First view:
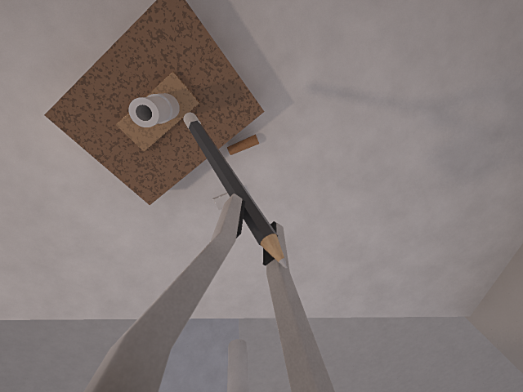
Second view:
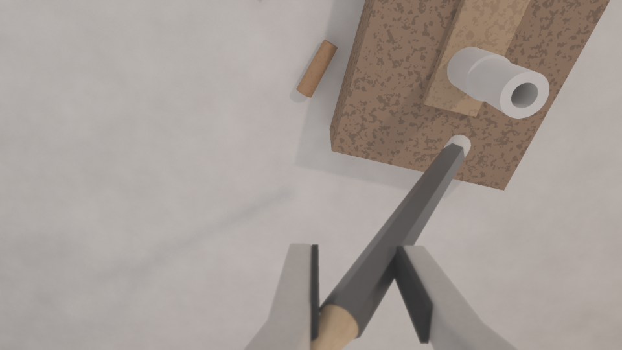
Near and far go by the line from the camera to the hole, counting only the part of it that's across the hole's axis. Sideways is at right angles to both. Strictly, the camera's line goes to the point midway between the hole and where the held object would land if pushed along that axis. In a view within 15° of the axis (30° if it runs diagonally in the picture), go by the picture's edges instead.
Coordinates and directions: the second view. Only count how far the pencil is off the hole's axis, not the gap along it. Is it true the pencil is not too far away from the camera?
Yes
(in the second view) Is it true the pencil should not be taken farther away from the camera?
No
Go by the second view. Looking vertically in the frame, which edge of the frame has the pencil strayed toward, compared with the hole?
The bottom edge
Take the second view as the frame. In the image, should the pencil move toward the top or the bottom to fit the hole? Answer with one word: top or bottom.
top
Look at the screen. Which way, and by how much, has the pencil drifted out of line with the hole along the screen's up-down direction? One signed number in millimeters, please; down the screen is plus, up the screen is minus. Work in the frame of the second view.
+34.9 mm
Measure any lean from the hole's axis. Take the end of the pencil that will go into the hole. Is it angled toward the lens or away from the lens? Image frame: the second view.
Away from the lens
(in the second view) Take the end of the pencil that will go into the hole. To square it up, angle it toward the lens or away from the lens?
Toward the lens
